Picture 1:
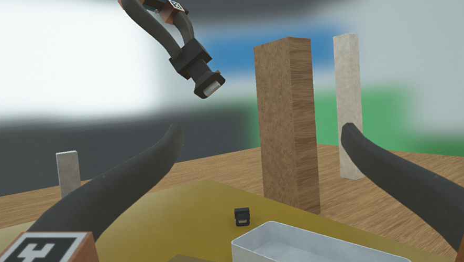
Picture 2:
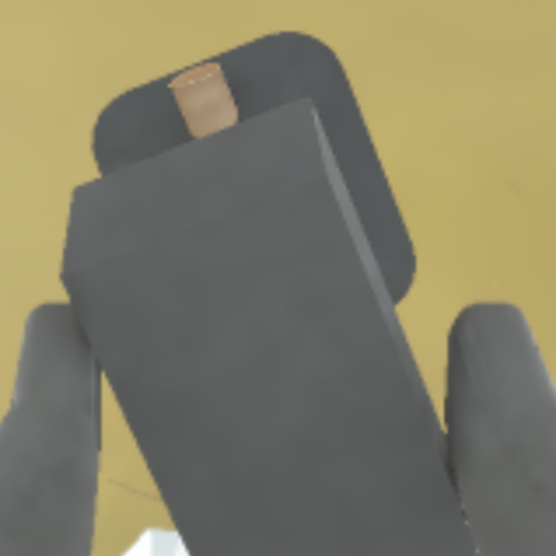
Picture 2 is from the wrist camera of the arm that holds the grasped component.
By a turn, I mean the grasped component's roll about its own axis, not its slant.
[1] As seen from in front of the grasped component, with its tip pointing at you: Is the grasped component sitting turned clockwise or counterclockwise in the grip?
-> clockwise

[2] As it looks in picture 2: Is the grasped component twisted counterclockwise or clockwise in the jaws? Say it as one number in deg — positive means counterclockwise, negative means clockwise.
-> 22

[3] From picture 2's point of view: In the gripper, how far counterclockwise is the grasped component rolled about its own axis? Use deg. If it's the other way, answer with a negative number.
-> 22

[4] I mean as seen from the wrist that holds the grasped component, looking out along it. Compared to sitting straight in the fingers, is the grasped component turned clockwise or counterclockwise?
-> counterclockwise

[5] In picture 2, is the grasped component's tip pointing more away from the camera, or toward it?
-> away
